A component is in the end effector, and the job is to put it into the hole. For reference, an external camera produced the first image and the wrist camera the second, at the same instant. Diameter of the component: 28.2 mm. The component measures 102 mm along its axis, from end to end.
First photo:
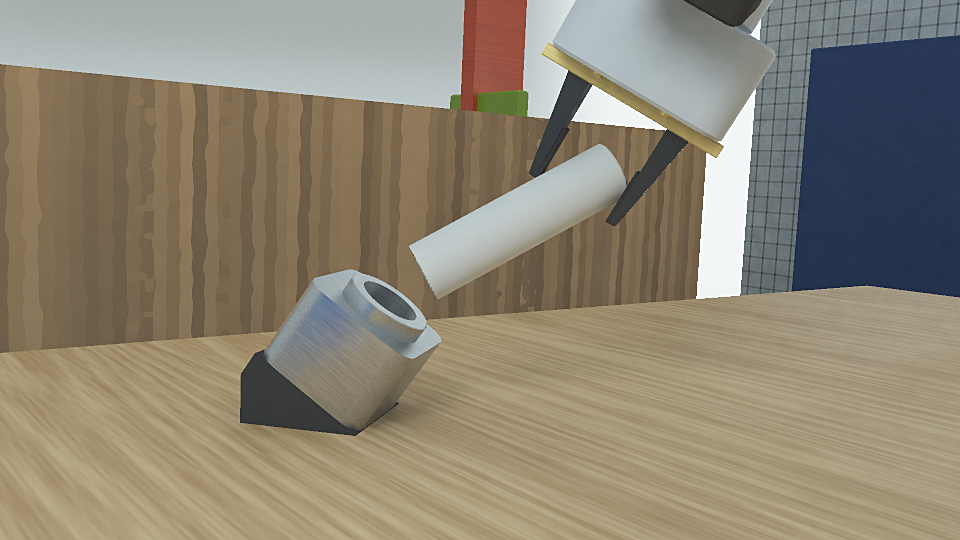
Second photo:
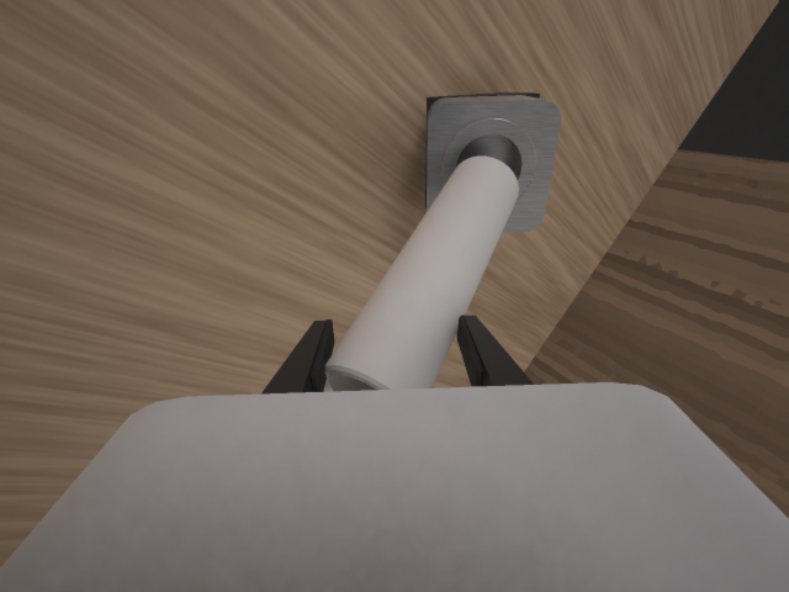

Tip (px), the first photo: (423, 272)
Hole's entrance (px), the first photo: (390, 300)
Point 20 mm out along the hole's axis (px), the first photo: (414, 266)
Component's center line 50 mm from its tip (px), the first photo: (517, 221)
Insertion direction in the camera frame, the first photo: [-0.58, 0.79, 0.22]
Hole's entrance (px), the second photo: (488, 168)
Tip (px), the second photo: (483, 187)
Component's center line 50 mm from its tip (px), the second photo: (439, 268)
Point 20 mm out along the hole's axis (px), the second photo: (495, 179)
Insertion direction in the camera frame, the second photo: [0.08, -0.49, 0.87]
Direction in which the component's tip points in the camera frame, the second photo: [0.44, -0.70, 0.56]
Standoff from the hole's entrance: 19.2 mm
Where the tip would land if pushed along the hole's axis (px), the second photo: (478, 177)
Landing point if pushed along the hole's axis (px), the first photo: (400, 305)
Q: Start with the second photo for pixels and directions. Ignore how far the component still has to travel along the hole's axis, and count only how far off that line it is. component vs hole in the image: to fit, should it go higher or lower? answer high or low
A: high
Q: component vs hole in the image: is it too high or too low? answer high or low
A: low
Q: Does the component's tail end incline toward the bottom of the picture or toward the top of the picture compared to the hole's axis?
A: Down
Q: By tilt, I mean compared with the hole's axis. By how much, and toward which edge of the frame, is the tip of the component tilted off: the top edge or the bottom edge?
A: 19° toward the top edge
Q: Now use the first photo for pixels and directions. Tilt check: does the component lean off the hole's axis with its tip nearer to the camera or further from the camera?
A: Nearer
